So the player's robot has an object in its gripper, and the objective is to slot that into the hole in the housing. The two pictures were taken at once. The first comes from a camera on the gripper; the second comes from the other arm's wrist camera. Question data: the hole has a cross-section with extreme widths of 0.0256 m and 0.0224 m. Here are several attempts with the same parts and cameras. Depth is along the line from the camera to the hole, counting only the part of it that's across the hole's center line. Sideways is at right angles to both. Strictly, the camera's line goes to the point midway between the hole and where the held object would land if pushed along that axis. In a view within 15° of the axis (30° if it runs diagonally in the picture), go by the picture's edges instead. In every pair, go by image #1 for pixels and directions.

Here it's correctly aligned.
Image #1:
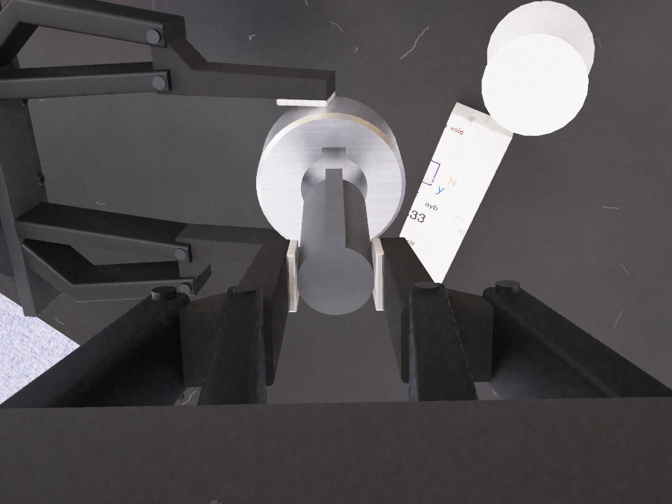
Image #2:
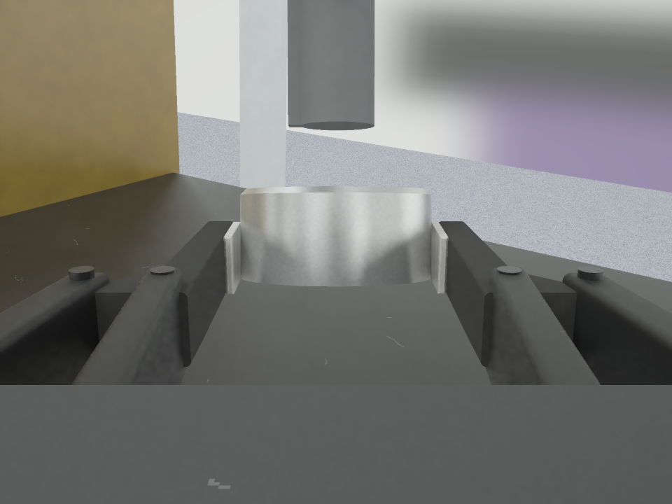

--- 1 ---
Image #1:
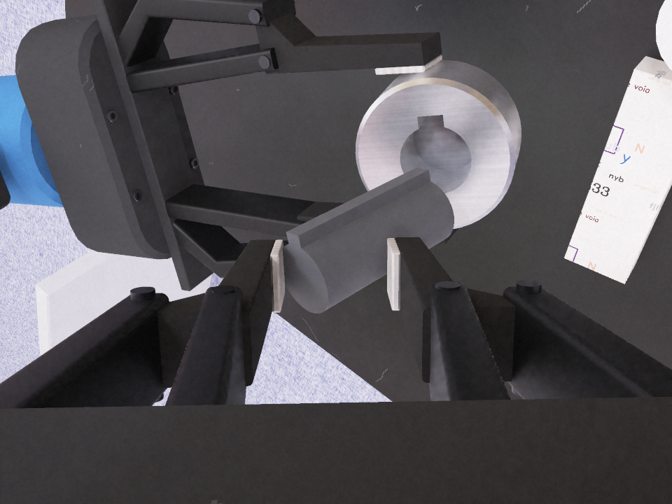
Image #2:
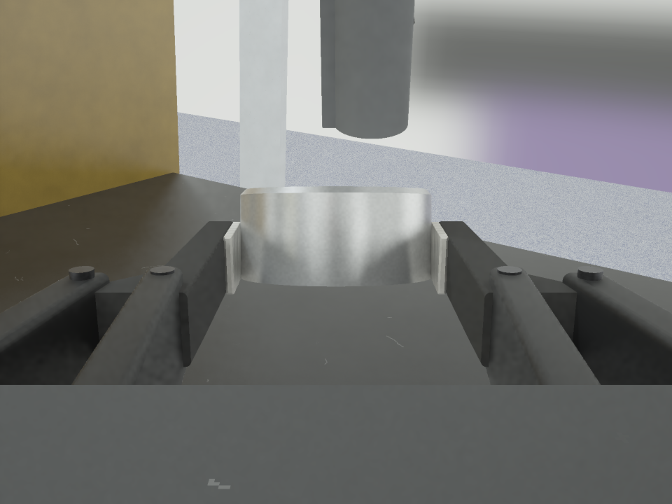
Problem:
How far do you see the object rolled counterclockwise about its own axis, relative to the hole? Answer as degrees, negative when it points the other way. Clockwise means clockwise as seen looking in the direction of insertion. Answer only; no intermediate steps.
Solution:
2
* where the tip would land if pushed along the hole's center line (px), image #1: (439, 187)
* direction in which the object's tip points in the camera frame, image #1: [0.74, -0.40, 0.54]

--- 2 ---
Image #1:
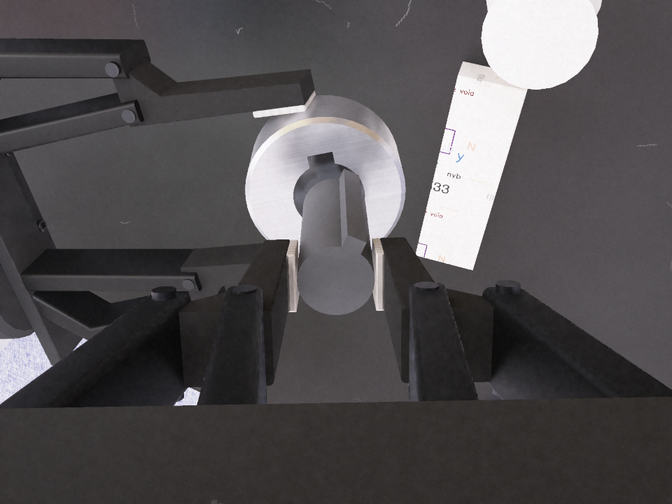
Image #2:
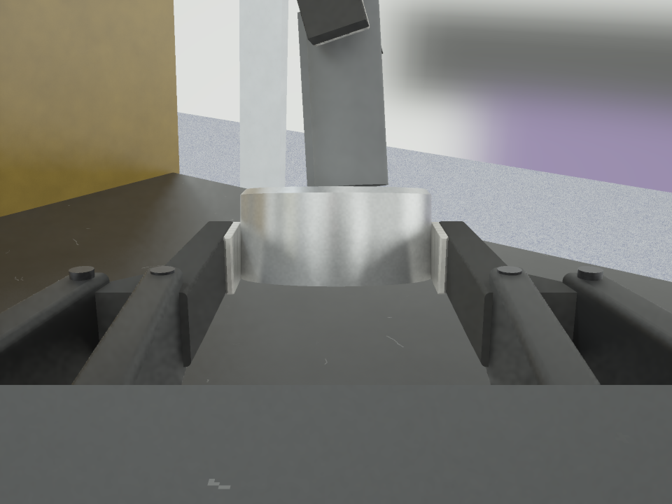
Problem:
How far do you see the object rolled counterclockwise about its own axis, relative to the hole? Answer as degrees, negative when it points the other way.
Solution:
-35
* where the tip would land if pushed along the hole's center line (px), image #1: (334, 206)
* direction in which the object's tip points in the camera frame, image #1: [-0.01, -0.44, 0.90]

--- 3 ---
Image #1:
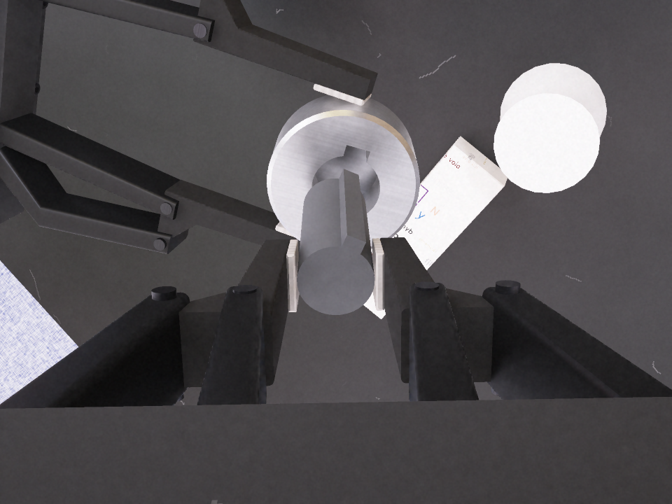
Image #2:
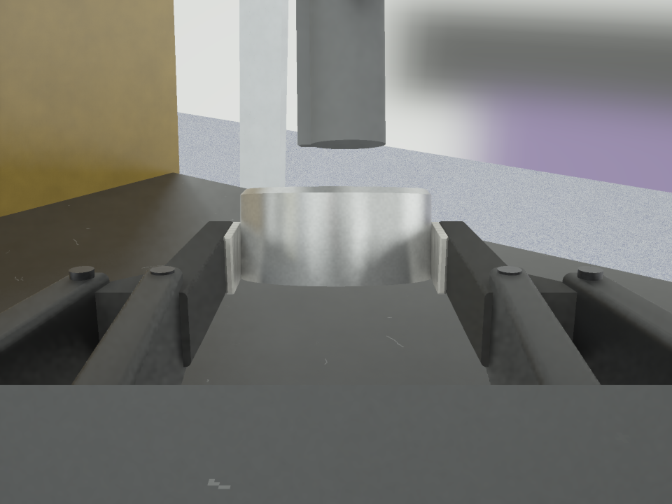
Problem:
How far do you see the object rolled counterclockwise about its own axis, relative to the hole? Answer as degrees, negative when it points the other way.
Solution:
-7
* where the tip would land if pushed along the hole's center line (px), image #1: (335, 194)
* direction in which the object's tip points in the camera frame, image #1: [-0.01, -0.44, 0.90]

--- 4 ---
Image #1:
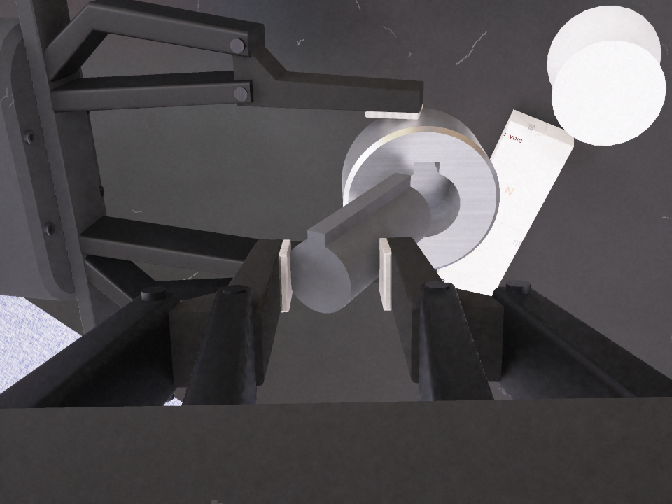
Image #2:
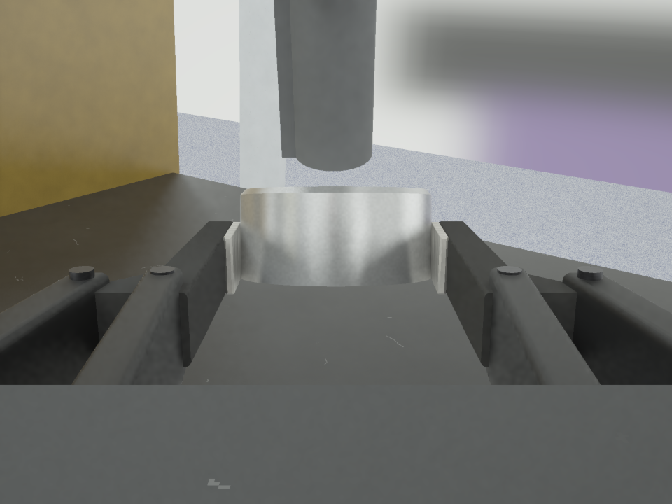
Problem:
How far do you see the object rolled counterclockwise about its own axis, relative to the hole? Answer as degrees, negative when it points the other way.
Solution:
0
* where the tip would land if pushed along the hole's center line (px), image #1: (399, 202)
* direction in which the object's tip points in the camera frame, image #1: [0.52, -0.38, 0.77]
